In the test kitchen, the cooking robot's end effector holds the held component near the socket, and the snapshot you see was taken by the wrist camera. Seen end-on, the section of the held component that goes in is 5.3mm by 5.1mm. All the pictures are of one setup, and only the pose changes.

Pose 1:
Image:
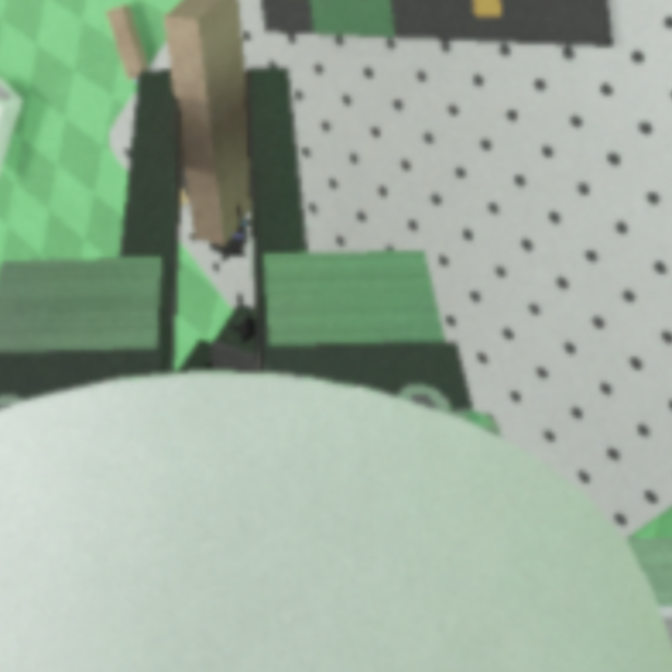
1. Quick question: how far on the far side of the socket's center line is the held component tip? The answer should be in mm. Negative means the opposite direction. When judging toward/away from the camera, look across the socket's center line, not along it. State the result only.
-3.8
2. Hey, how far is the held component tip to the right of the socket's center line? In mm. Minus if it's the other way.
-2.2
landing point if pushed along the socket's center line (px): (236, 350)
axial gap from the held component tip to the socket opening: 17.2 mm

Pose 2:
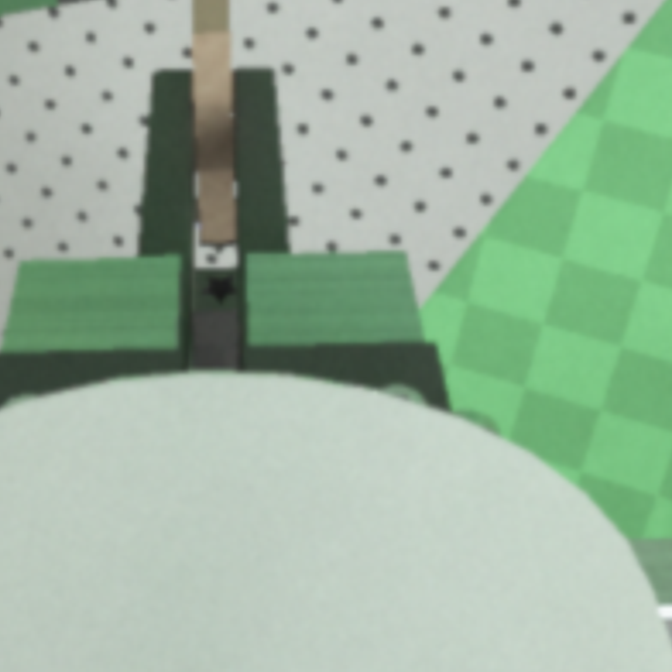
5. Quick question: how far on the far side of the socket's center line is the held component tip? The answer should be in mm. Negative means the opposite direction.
0.0
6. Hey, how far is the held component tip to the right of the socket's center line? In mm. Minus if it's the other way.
0.0
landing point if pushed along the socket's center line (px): (220, 287)
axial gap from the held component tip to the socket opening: 8.1 mm

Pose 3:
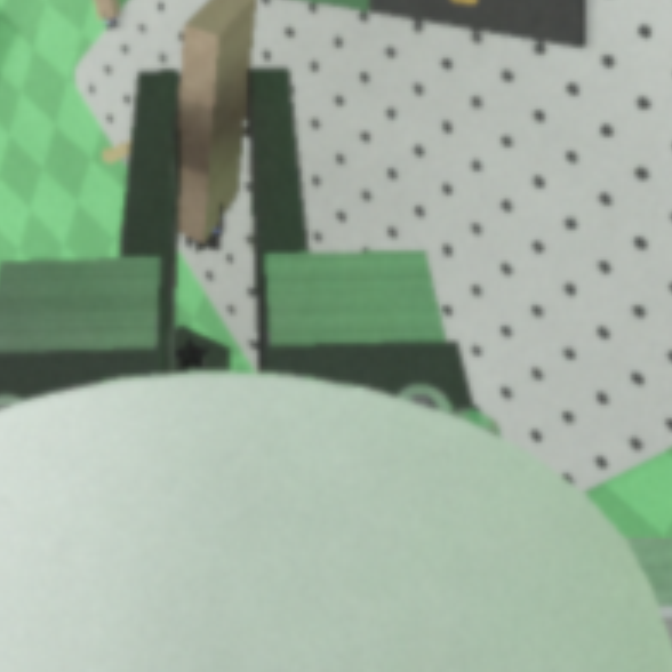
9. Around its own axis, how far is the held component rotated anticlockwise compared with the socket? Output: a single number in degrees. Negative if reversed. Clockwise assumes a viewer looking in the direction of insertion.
2
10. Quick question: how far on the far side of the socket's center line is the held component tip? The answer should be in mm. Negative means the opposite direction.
2.3
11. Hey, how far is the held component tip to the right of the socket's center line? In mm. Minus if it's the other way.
1.2
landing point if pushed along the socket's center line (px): (200, 342)
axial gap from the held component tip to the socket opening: 19.0 mm

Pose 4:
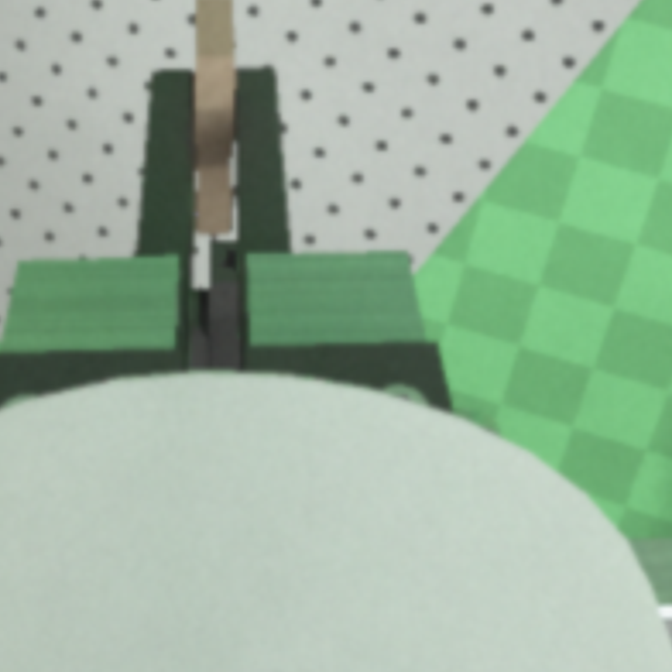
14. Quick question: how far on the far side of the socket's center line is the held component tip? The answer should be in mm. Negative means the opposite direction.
-2.0
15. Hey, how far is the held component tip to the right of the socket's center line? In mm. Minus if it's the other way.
-3.3
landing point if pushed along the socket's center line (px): (214, 271)
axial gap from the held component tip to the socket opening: 8.4 mm

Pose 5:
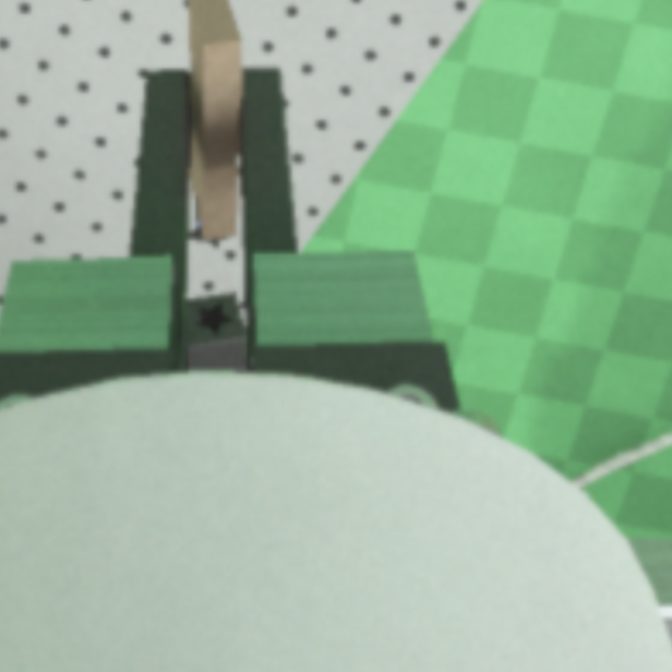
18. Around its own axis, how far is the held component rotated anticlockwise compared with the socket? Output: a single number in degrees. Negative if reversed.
0
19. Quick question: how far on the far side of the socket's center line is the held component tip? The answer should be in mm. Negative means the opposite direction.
-0.1
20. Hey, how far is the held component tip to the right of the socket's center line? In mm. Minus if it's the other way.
0.0
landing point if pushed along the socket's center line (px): (213, 318)
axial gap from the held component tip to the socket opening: 16.1 mm

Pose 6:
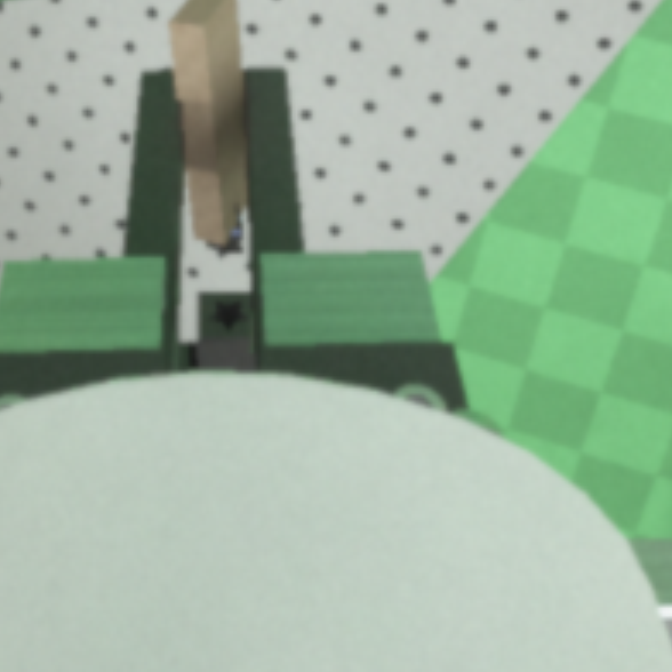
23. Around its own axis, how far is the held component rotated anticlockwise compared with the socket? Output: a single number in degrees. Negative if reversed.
-21
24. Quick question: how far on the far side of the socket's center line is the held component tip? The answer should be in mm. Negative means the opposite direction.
2.3
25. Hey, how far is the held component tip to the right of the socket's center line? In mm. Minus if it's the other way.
0.0
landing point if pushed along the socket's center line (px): (228, 300)
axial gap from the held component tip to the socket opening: 9.7 mm

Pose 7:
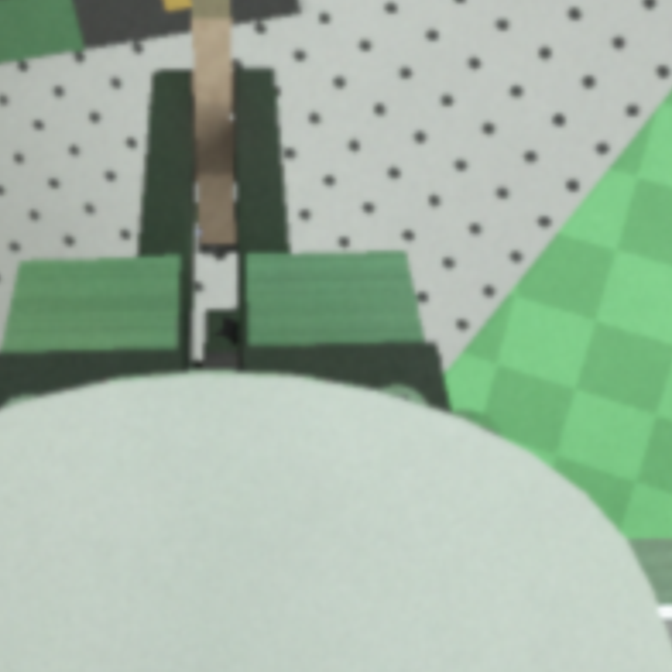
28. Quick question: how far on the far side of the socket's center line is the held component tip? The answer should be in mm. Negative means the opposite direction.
2.5
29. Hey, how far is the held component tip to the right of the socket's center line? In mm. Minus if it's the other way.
-1.9
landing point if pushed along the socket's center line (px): (220, 316)
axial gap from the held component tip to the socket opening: 11.1 mm

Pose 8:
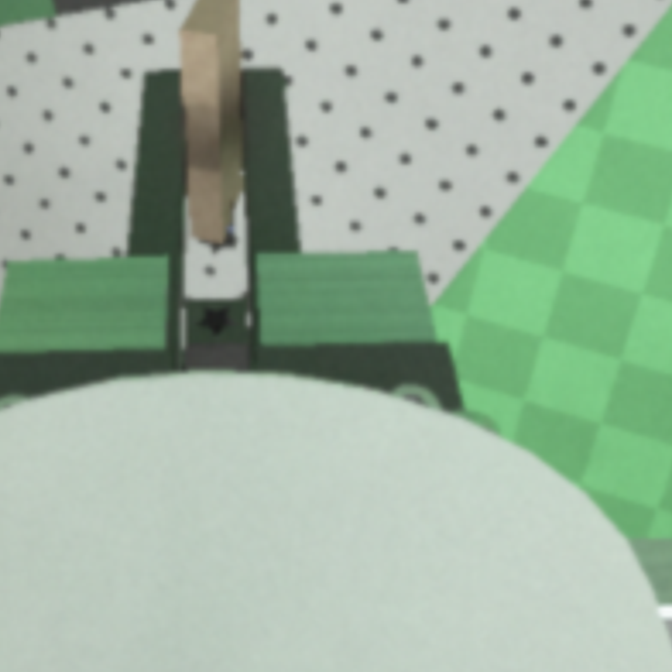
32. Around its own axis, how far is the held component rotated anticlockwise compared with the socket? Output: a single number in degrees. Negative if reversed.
-16
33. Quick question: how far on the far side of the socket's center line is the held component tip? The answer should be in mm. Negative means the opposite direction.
3.1
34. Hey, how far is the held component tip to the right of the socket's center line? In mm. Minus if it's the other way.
0.6
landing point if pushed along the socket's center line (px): (220, 302)
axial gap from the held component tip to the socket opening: 10.7 mm
